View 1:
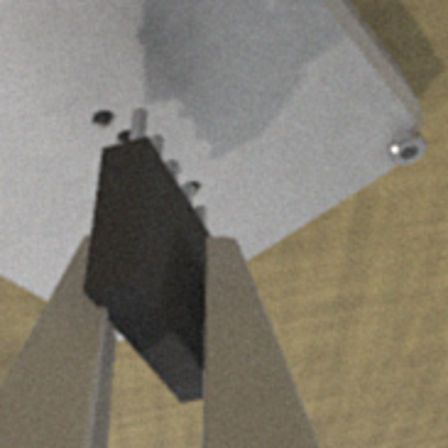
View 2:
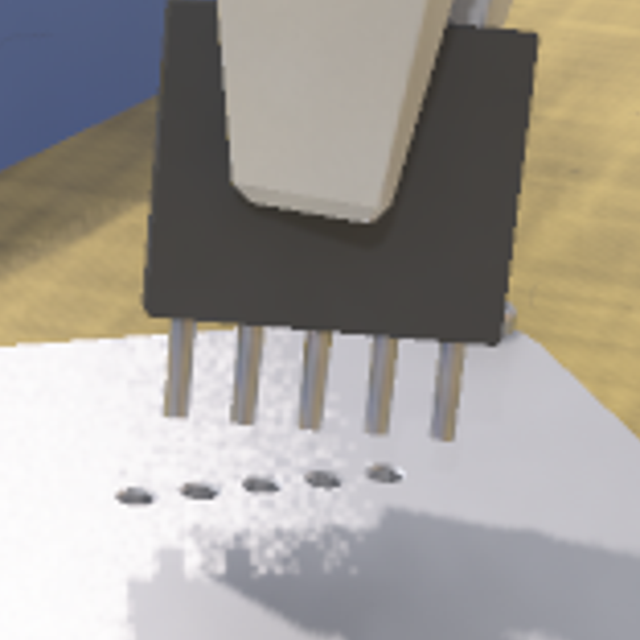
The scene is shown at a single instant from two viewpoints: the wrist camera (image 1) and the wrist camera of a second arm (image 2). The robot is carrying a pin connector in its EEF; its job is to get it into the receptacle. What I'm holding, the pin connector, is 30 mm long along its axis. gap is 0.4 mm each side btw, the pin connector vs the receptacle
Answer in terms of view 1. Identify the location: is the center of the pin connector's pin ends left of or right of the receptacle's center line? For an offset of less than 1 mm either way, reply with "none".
right
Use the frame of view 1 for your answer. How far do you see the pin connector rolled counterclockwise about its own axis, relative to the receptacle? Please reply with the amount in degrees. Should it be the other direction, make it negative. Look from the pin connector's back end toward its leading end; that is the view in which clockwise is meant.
-14
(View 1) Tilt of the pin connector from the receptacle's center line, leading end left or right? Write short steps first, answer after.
Leading end at (172, 164)
20 mm back along its center line: (164, 283)
If it were straight, that would be at (204, 277)
The difference has a component of 40.6 px left
At about 8.17 px/mm, that's 40.6 / 8.17 = 5.0 mm
Its back end leans asin(5.0 / 20) = 14° that way, so its leading end points right
Answer: right
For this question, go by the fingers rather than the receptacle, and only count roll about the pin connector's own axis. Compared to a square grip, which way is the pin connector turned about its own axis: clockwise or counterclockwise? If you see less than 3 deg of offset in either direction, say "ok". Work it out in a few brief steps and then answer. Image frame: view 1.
Across its leading end, its midline runs from (165, 166) to (178, 162)
Square in the fingers, that would run from (165, 164) to (179, 164)
So it's rolled about 23° counterclockwise
Answer: counterclockwise
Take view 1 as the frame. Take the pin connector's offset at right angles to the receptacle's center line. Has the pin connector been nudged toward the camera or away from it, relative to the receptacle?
Toward it
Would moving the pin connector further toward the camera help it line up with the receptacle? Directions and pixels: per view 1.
No
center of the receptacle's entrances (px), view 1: (150, 156)
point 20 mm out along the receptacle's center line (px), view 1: (178, 262)
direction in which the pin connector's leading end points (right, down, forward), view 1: [-0.04, -0.78, 0.62]
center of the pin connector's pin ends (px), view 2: (309, 428)
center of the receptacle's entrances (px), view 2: (262, 484)
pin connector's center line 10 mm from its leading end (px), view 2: (323, 292)
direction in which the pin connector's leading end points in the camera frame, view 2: [-0.09, 0.94, 0.34]
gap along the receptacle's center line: 6.2 mm
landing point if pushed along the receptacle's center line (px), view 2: (304, 504)
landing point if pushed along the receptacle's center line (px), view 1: (163, 133)
